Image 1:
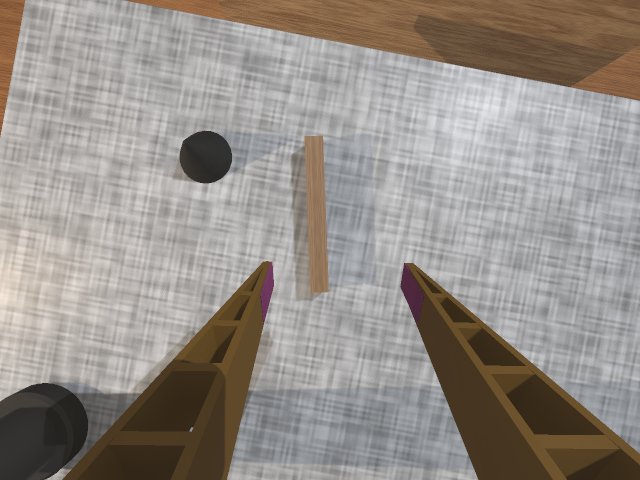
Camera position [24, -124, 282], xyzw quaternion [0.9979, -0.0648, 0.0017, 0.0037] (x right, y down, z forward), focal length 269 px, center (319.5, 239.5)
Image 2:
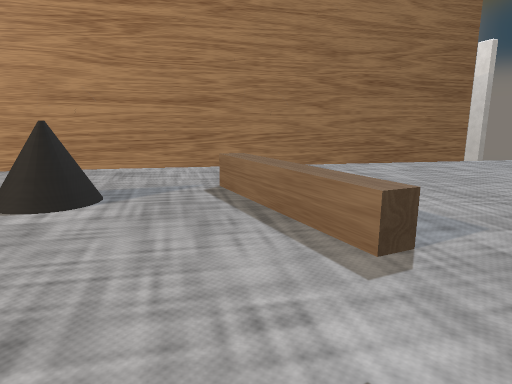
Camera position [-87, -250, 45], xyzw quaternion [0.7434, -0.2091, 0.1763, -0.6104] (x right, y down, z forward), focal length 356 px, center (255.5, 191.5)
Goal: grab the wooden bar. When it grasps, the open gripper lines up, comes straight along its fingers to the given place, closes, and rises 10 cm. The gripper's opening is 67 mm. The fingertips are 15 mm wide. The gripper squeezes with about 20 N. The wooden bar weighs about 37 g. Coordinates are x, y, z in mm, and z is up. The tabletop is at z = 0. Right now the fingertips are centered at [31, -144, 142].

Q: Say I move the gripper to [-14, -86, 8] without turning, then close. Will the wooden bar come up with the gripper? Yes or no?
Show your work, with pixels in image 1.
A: Open fingertips: [244, 205] and [310, 206]
Their height above the table: 8 mm
Way in: a finger hits the wooden bar at [310, 219].
Answer: No
